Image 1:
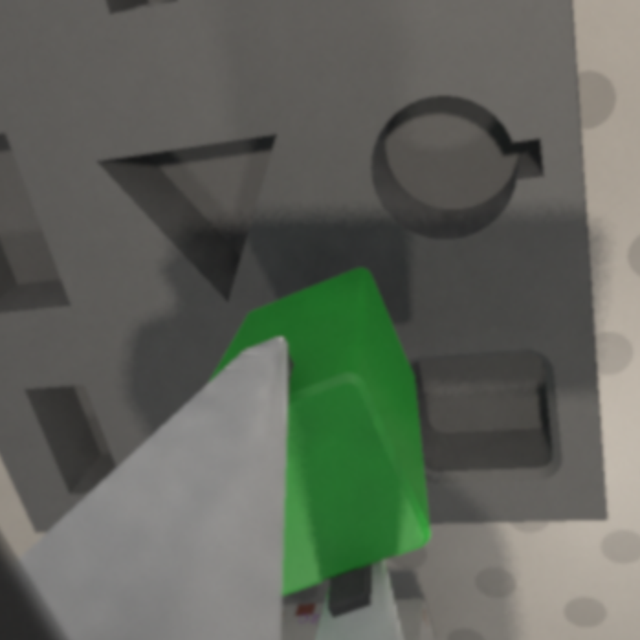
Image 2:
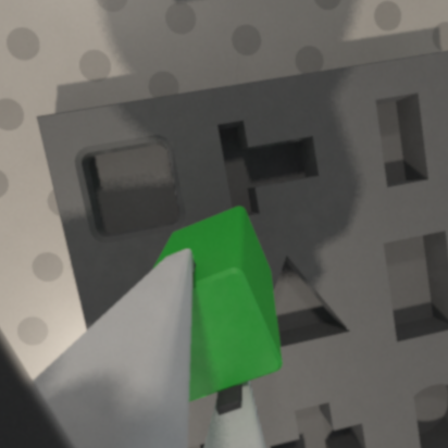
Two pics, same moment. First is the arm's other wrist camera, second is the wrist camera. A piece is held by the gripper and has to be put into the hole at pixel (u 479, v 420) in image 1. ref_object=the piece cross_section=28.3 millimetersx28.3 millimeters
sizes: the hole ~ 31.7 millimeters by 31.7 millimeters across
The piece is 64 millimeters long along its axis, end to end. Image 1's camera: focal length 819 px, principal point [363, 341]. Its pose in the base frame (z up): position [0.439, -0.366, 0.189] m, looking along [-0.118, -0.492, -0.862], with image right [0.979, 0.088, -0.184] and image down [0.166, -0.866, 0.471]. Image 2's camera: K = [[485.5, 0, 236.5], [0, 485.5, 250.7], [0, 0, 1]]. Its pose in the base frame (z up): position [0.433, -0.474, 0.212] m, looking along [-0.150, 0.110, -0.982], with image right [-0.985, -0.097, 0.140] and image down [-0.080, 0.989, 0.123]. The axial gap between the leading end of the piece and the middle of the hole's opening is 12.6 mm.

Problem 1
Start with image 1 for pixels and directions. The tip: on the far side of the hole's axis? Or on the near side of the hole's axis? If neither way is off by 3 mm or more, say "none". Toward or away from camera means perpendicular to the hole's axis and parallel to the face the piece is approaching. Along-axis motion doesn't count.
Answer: Near side
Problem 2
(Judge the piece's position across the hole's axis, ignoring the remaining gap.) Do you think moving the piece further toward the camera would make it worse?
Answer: Yes
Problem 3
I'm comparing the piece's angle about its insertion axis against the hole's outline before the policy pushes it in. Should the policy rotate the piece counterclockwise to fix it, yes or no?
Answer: No.
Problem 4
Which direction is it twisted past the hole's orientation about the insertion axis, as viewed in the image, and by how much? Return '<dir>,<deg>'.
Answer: counterclockwise,13
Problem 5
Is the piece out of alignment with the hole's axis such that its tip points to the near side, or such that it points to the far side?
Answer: Far side
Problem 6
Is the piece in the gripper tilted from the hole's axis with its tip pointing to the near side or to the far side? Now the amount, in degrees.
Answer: 12° to the far side
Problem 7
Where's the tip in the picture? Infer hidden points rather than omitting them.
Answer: [331, 348]
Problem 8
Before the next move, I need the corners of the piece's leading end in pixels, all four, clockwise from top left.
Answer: [249, 315], [364, 269], [411, 380], [299, 422]
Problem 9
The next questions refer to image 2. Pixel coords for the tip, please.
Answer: [221, 254]
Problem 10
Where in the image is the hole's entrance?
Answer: [131, 189]
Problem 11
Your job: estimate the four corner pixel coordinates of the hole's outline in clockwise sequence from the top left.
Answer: [78, 153], [165, 138], [182, 223], [97, 239]
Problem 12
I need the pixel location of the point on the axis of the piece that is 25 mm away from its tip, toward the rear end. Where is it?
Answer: [217, 279]
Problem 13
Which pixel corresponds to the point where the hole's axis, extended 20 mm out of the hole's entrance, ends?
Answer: [126, 189]
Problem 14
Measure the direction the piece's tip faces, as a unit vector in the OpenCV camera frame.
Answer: [0.02, -0.31, 0.95]
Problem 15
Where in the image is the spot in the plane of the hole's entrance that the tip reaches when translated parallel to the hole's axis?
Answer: [218, 249]
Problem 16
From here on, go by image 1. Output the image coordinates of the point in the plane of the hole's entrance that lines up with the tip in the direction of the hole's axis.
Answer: [343, 321]
